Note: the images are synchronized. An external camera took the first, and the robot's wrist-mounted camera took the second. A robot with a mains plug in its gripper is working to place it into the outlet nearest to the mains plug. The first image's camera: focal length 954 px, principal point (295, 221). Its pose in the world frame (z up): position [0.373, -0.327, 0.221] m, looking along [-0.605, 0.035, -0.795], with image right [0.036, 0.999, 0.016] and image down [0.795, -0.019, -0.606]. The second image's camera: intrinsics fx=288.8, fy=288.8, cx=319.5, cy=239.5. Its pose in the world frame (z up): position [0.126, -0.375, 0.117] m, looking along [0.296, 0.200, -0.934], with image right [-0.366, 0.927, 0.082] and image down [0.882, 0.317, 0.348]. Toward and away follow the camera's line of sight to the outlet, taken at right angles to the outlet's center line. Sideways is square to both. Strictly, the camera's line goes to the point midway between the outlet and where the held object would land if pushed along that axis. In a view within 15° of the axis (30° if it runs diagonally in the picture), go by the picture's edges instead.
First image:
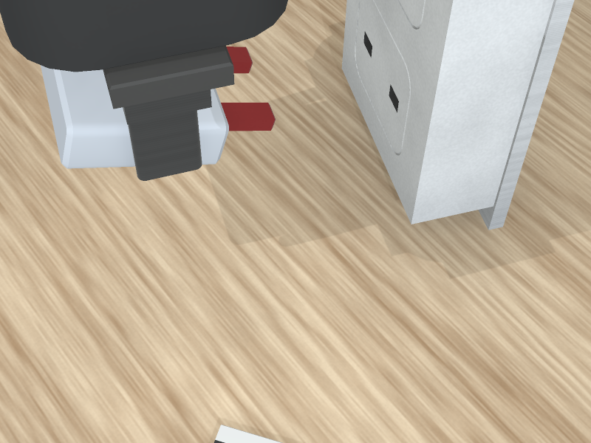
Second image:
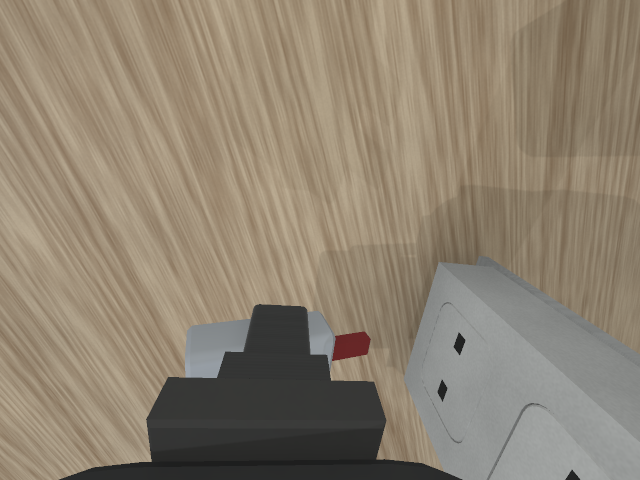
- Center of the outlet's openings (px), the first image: (380, 70)
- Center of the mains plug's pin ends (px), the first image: (259, 87)
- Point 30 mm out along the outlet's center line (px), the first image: (275, 90)
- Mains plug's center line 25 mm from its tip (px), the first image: (169, 87)
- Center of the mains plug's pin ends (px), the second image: (362, 368)
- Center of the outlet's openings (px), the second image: (450, 367)
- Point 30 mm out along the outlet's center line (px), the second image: (372, 364)
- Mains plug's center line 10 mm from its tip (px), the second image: (335, 373)
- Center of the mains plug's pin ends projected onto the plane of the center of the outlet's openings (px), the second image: (453, 372)
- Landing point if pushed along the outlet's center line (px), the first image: (381, 64)

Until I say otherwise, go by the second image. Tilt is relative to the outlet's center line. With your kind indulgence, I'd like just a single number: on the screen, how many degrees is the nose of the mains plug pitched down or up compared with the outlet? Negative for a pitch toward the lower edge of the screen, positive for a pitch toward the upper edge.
+12°

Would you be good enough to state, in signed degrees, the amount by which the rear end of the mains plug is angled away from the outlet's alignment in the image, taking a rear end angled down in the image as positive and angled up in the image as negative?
+12°

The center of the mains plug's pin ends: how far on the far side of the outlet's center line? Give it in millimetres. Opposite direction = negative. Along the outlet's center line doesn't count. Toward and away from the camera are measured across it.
-1.6

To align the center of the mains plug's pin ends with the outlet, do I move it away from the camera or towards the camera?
Away

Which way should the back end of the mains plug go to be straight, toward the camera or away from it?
Away from the camera, by 11°.

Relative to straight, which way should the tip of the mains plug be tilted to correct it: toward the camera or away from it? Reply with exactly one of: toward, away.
toward
